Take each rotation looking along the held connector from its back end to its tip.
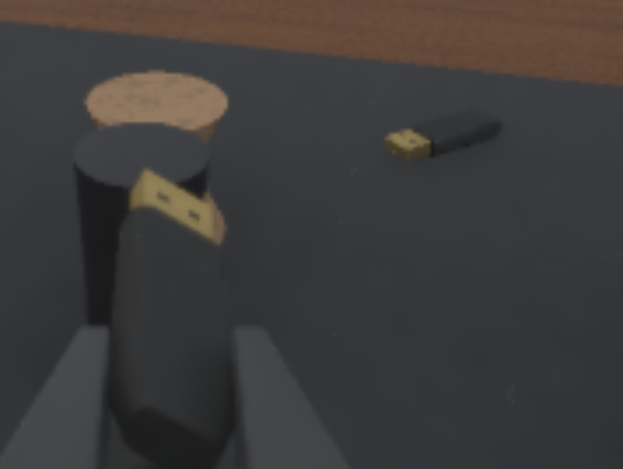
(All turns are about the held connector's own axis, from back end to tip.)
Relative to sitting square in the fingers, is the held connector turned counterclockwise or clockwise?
clockwise
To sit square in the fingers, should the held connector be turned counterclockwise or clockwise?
counterclockwise
